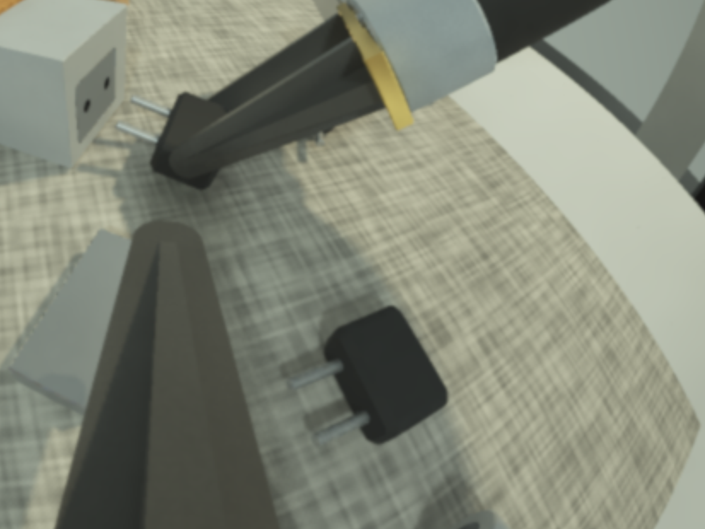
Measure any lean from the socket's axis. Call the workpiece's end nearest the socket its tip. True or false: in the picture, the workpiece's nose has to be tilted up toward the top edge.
False
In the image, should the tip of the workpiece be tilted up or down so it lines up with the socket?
down
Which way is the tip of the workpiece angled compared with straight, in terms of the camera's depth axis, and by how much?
Toward the camera, 11.6°
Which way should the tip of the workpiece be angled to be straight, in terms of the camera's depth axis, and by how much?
Away from the camera, 11.6°
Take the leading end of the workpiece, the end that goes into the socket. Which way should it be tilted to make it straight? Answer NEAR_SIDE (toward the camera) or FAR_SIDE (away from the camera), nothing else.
FAR_SIDE
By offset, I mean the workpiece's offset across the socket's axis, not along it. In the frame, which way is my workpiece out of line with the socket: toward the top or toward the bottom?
bottom
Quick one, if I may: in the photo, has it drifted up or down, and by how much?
Down, 3.9 mm
